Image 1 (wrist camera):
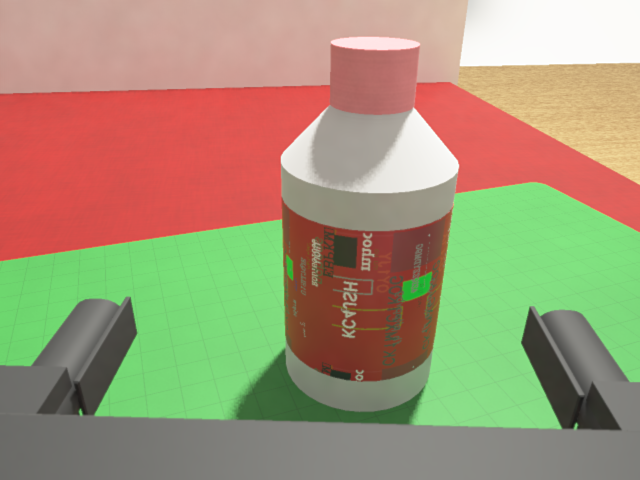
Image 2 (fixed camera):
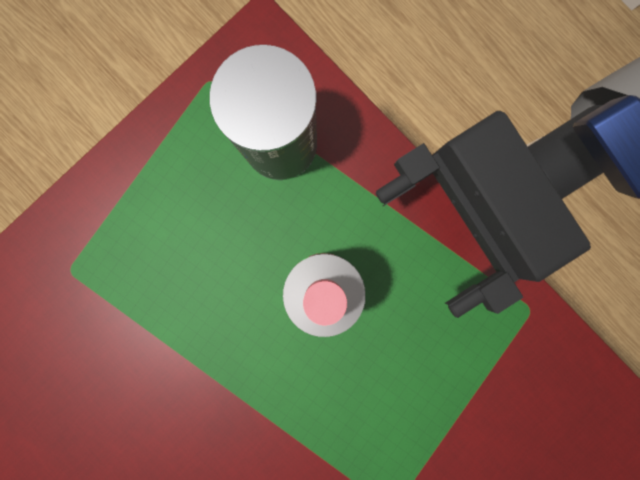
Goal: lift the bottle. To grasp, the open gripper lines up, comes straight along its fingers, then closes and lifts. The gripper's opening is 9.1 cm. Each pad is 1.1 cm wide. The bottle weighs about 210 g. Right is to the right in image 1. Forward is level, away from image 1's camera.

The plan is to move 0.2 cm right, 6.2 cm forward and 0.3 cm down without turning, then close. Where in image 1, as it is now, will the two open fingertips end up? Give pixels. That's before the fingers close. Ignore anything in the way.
(197, 212) and (465, 218)

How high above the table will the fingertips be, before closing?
7.4 cm

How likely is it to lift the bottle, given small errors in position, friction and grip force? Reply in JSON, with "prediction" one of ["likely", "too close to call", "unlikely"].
{"prediction": "too close to call"}

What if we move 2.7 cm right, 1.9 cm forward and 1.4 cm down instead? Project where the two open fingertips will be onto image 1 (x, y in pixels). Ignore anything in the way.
(260, 316) and (590, 324)

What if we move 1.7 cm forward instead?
(154, 276) and (502, 284)

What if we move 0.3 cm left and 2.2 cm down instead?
(137, 384) and (497, 394)

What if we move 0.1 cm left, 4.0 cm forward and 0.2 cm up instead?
(171, 229) and (477, 236)

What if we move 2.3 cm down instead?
(149, 389) and (507, 399)
